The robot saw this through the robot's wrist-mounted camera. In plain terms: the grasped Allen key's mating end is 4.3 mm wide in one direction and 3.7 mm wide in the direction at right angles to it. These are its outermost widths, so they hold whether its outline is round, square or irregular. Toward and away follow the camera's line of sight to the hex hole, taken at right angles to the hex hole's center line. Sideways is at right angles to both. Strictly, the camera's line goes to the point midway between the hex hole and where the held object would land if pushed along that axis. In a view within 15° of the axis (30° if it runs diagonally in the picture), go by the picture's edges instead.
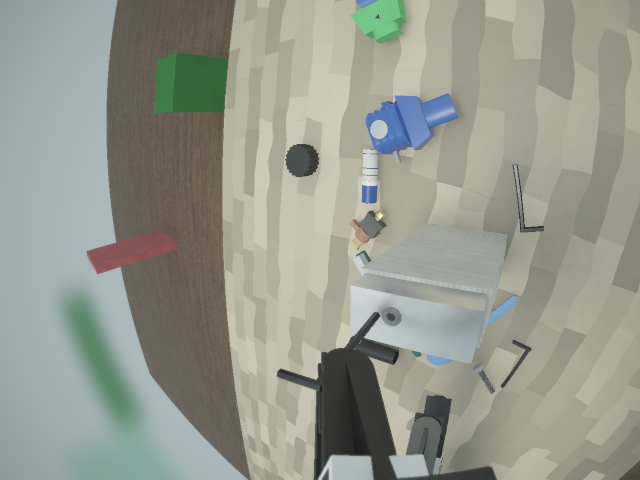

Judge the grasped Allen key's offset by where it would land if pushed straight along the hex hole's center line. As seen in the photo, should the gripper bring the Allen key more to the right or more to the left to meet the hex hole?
It should bring it more to the right.
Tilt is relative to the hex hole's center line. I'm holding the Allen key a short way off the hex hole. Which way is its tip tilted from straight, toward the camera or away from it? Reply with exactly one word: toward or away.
toward
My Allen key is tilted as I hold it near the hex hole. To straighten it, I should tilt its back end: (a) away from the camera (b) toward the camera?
b
